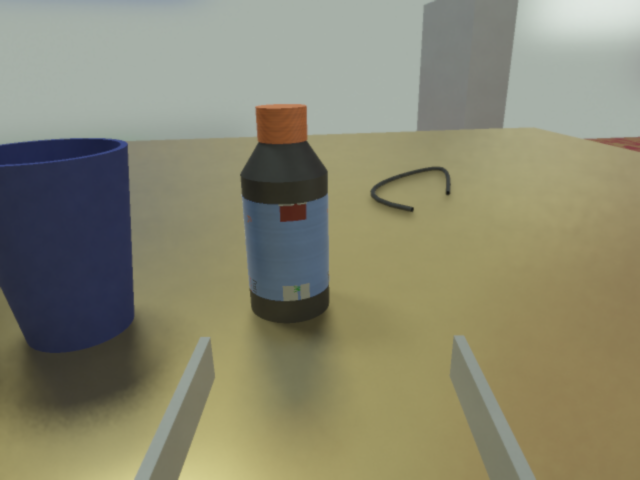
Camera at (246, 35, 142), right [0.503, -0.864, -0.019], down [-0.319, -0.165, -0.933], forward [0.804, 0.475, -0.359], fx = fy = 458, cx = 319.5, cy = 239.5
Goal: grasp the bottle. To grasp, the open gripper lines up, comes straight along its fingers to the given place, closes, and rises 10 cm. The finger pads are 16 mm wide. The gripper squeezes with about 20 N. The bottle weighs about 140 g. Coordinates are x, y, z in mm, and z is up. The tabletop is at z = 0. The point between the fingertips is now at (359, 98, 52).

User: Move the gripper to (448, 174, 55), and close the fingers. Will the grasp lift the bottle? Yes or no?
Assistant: No

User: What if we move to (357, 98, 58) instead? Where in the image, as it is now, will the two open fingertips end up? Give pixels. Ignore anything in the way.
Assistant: (209, 343) and (451, 341)

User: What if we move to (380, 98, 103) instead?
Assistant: (241, 190) and (481, 187)
